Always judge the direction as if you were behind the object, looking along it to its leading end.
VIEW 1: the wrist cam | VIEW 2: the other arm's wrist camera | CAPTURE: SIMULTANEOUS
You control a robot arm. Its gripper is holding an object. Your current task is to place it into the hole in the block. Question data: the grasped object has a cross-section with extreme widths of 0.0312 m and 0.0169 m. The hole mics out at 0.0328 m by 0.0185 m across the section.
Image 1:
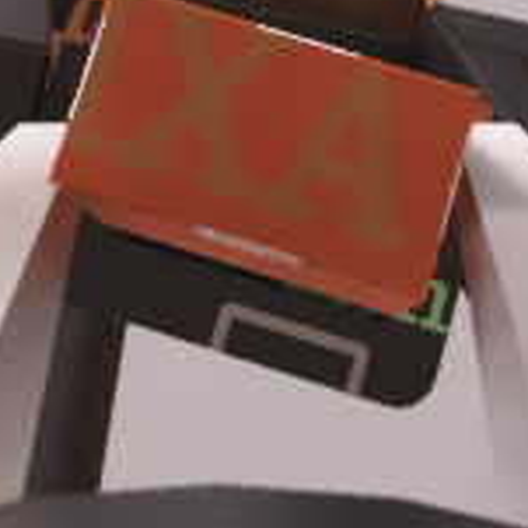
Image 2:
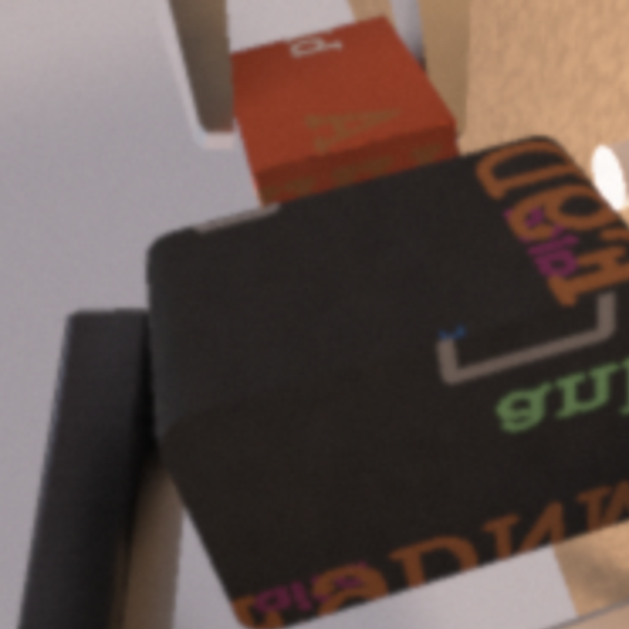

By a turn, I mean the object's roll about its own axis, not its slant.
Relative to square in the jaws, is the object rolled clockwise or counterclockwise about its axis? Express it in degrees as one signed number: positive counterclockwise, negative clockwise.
-17
